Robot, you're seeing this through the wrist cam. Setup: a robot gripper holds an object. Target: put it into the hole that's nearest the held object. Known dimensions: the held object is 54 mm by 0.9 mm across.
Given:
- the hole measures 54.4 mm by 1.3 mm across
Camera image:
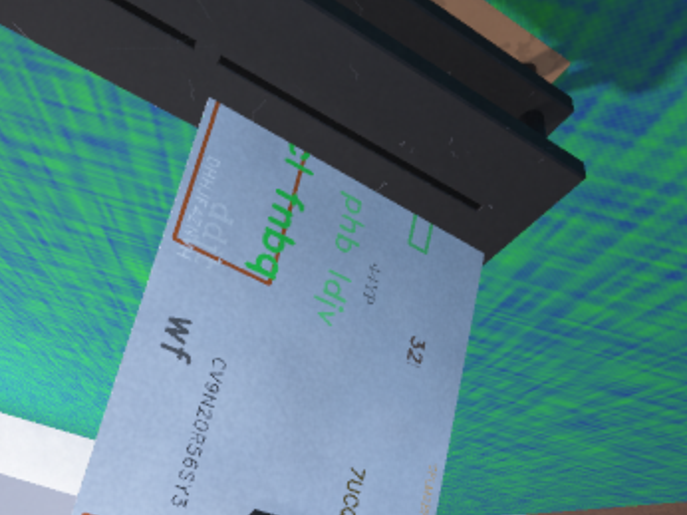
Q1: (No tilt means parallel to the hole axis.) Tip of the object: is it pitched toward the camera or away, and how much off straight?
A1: Toward, 11.6°

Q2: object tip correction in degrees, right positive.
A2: -8.8

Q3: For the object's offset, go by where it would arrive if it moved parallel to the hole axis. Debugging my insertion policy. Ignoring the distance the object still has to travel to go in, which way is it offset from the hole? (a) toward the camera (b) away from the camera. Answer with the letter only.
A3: a

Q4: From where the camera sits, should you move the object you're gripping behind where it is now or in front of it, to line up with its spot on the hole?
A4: Behind

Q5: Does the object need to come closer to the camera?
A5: No.
